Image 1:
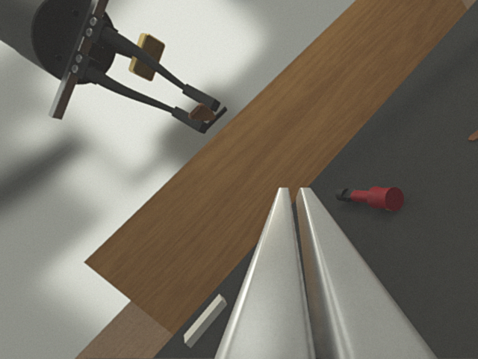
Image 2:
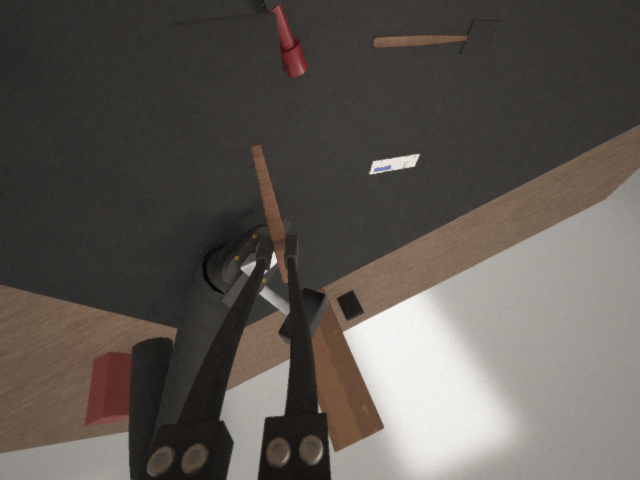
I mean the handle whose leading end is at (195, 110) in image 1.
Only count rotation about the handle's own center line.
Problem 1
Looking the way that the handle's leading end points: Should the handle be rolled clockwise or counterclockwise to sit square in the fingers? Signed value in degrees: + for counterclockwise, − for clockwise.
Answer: -18
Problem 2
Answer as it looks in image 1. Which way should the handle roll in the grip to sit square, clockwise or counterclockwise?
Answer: counterclockwise
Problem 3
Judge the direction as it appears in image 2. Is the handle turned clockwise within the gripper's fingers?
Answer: no
